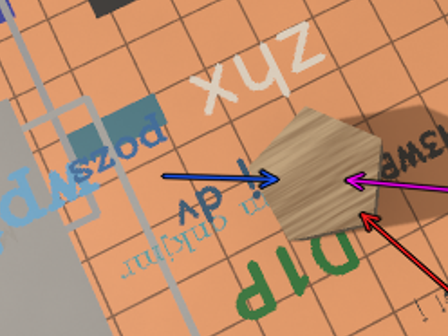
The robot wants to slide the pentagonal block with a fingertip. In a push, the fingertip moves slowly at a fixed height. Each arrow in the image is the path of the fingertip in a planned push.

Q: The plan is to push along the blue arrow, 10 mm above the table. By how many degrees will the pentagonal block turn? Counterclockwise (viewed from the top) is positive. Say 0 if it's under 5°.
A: 0
